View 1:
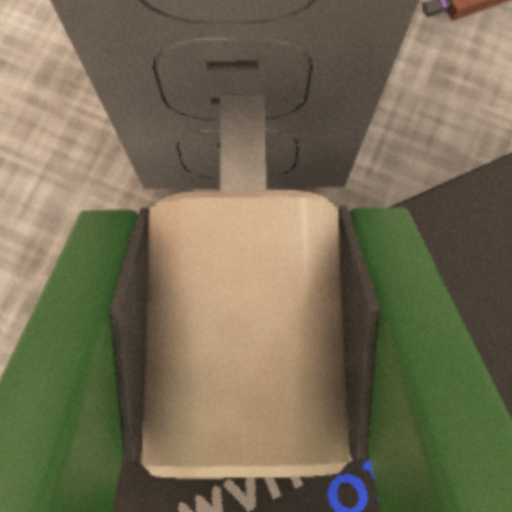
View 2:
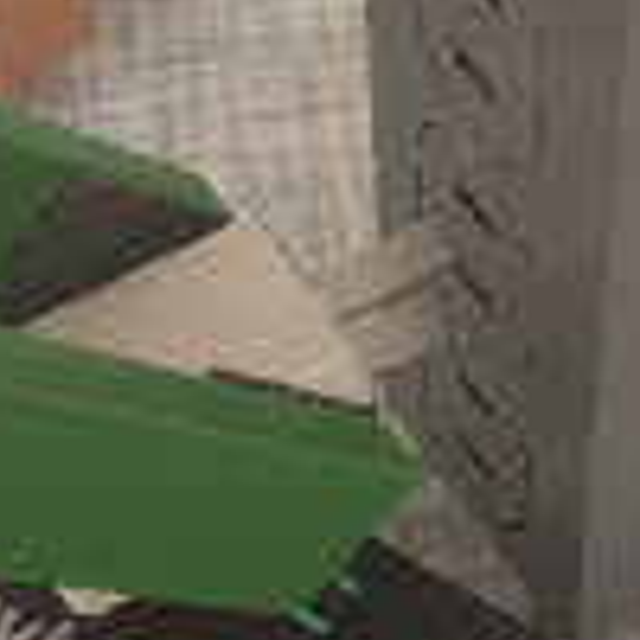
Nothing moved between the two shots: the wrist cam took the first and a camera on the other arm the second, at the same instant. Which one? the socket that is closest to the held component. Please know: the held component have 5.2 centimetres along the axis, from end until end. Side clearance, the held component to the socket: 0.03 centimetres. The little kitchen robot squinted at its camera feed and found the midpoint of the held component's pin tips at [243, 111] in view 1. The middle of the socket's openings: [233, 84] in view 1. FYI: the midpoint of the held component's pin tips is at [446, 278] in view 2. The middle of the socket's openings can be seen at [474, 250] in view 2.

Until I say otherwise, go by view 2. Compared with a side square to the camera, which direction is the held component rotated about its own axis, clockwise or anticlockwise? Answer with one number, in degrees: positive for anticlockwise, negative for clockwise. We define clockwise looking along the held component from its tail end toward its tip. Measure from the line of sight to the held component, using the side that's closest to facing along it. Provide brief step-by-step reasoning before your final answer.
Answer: Across its tip, its midline runs from [430, 258] to [461, 297]
Square to the camera, that would run from [433, 251] to [458, 304]
So it's rolled about 34° anticlockwise
Answer: 34
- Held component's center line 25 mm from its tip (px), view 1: [244, 272]
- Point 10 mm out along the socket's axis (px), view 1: [234, 144]
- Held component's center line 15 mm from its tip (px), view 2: [325, 338]
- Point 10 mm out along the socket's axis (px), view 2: [395, 290]
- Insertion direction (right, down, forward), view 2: [0.86, -0.46, 0.21]
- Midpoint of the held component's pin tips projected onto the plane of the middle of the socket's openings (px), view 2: [481, 260]
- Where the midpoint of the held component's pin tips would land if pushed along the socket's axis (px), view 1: [243, 84]
